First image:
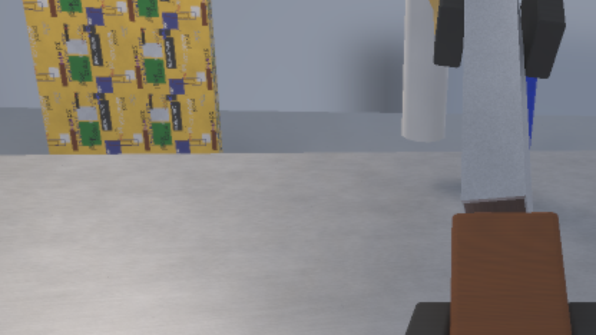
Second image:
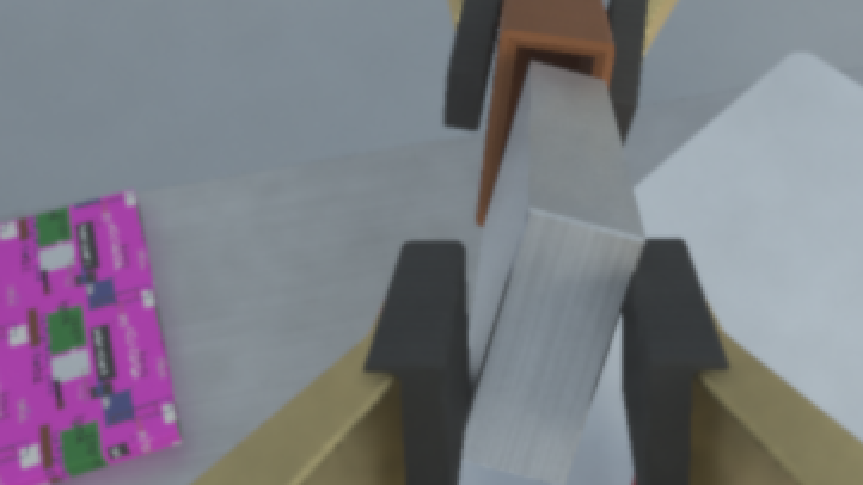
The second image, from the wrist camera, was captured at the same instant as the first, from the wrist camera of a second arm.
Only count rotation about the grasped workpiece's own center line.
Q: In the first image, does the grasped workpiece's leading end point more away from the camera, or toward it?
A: Toward

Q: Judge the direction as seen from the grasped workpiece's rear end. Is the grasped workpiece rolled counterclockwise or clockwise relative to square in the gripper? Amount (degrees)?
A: 17 degrees clockwise

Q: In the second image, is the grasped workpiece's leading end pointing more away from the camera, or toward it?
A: Away
